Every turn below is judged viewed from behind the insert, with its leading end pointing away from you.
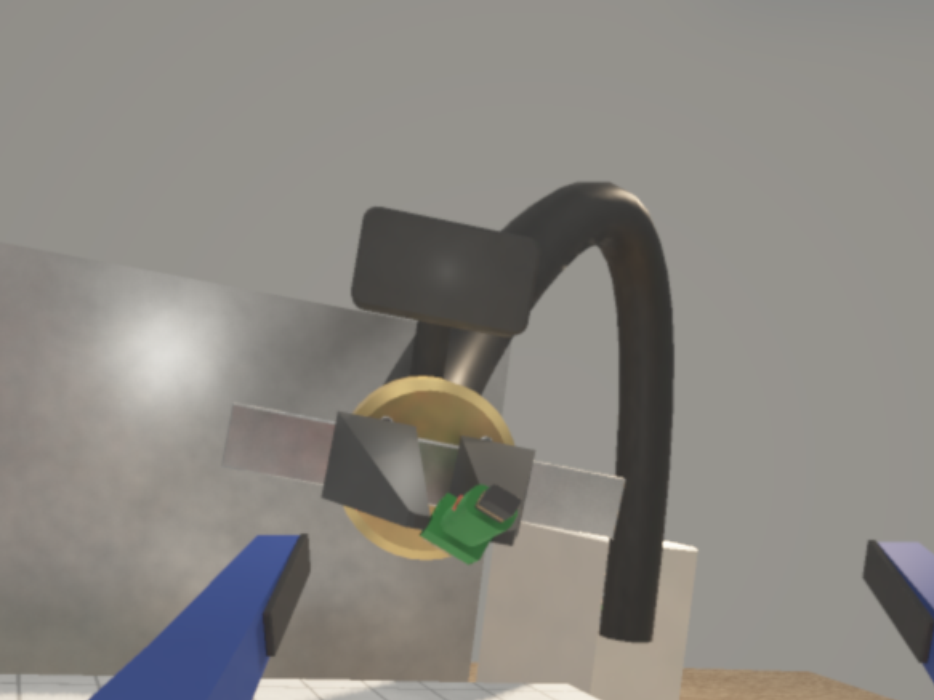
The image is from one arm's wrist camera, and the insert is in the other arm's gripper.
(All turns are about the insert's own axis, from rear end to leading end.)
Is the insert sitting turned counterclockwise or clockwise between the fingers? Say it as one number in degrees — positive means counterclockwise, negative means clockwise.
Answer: 21
